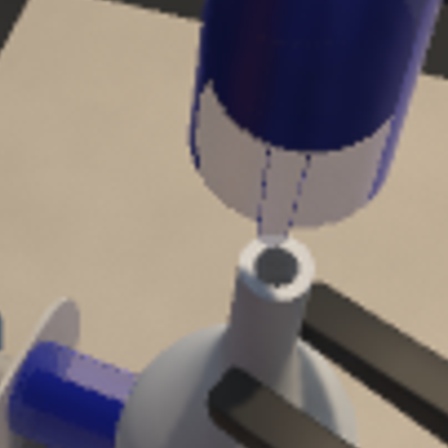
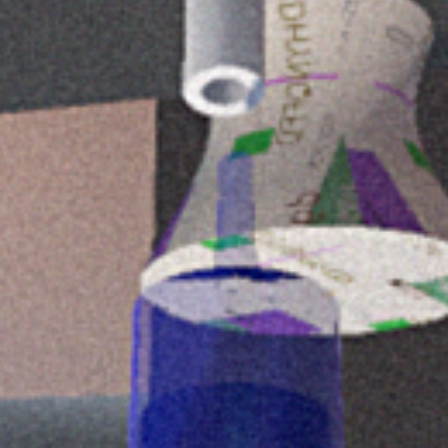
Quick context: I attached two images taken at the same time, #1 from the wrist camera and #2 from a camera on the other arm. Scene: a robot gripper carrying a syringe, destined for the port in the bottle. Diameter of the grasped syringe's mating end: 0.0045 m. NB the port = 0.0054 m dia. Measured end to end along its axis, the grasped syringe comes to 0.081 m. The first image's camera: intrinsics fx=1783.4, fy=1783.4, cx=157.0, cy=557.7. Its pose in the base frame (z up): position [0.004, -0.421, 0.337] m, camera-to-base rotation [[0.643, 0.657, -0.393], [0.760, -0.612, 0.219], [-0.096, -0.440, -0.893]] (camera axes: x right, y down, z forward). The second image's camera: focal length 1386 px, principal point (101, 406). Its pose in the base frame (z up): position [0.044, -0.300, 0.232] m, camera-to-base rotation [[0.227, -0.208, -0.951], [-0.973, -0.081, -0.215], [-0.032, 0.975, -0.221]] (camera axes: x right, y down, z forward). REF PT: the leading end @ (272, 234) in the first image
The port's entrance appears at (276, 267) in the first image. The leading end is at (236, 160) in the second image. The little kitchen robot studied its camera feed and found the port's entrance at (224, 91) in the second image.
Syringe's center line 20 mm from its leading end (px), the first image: (293, 131)
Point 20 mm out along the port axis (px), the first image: (297, 172)
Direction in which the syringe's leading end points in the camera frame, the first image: [-0.05, 0.35, 0.93]
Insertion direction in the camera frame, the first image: [-0.05, 0.35, 0.93]
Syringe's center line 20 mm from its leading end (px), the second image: (235, 326)
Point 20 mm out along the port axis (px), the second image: (223, 250)
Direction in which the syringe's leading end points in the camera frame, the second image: [0.04, -0.92, 0.39]
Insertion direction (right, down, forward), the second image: [0.04, -0.92, 0.39]
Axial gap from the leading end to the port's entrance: 8.3 mm
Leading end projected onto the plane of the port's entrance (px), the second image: (236, 96)
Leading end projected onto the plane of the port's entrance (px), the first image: (264, 271)
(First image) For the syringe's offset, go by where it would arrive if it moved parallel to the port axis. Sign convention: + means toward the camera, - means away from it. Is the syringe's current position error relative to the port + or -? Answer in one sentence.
The error is +.
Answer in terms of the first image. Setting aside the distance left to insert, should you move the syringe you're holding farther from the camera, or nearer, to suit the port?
Farther
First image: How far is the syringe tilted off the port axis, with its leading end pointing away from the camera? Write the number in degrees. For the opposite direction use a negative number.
0
